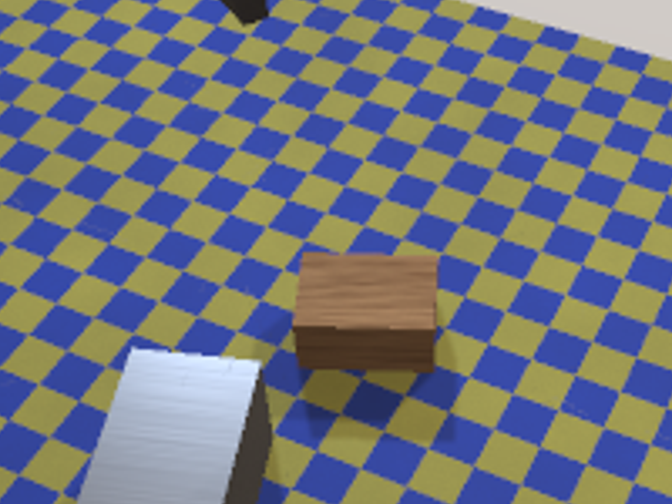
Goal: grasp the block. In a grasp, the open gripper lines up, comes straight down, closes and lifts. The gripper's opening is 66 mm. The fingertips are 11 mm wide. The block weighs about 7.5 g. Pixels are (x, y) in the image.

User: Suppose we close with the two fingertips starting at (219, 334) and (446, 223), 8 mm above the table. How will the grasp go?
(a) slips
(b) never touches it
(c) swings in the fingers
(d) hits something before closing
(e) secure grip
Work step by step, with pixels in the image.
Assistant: Way in: clear.
The fingers overlap it by 8 mm from their tips.
They meet a corner or a slope.
That's too steep for friction to hold.
Answer: a
